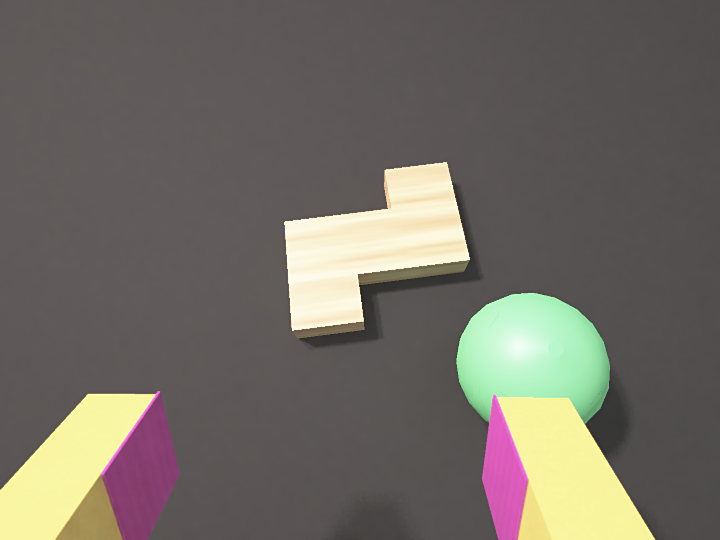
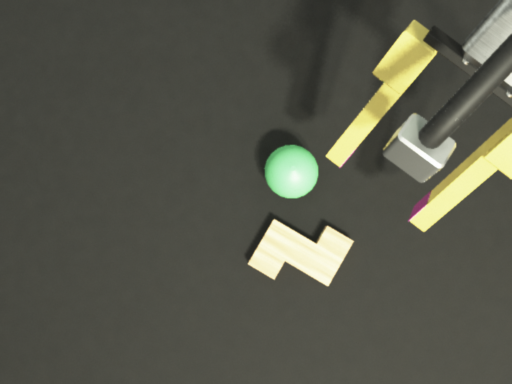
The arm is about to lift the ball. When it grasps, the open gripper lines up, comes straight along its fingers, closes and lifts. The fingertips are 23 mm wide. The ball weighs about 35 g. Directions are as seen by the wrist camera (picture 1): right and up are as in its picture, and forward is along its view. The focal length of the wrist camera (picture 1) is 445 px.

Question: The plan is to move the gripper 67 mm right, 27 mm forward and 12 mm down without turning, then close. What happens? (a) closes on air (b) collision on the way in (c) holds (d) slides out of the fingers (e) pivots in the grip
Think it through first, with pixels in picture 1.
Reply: Open fingertips: (456, 442) and (705, 445)
Their height above the table: 47 mm
Way in: clear.
Between the pads: nothing. They close 10 mm short of it.
Answer: a
